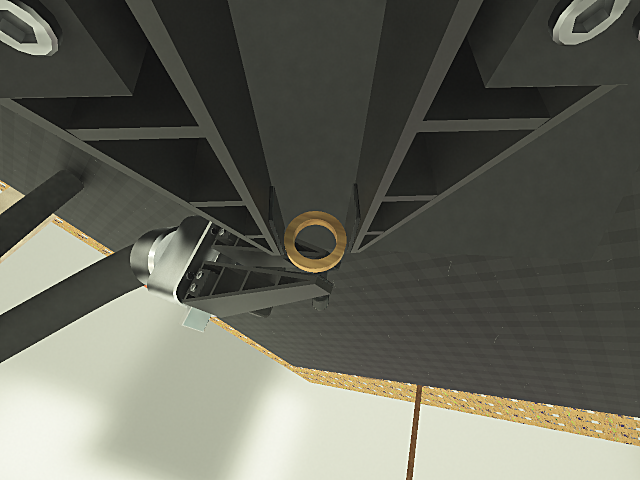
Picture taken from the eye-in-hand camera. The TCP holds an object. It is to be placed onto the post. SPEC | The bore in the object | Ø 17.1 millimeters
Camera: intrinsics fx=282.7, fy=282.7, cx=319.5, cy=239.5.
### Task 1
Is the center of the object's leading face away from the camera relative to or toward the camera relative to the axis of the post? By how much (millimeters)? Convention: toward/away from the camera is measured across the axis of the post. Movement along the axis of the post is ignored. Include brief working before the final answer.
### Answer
Leading end at [315, 243], post at [321, 262]
Gap along the axis ≈ 11.1 mm
Pushed straight on, it lands at [315, 252]
Its miss has a component of 10.0 px away from the camera
Scale that way ≈ 2.16 px/mm
Offset = 10.0 / 2.16 = 4.6 mm
Answer: 4.6 mm away
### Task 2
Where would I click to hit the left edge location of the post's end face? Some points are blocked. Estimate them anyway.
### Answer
[313, 262]
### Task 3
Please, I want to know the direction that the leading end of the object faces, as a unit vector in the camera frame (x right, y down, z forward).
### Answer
[0.00, 0.38, 0.92]
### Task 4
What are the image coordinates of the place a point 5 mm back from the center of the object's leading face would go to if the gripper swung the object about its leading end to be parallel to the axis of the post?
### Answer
[315, 238]
